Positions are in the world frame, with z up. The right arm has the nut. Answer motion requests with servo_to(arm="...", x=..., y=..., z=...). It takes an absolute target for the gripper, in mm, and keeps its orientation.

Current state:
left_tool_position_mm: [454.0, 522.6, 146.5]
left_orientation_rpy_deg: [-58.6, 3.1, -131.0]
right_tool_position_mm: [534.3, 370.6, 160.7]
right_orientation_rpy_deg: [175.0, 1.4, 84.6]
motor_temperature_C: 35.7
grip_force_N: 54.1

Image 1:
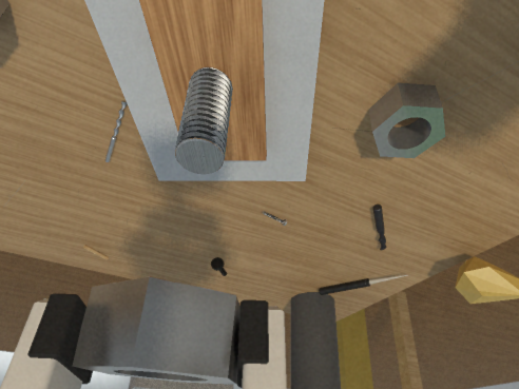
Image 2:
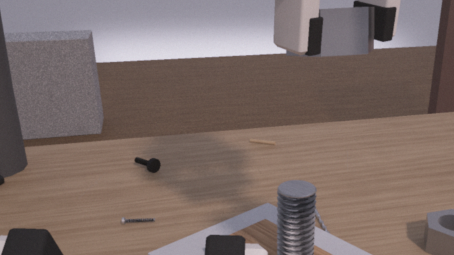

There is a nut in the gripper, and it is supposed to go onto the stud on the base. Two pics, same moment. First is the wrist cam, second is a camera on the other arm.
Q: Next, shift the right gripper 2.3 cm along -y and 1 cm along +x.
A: servo_to(arm="right", x=544.3, y=347.6, z=160.7)
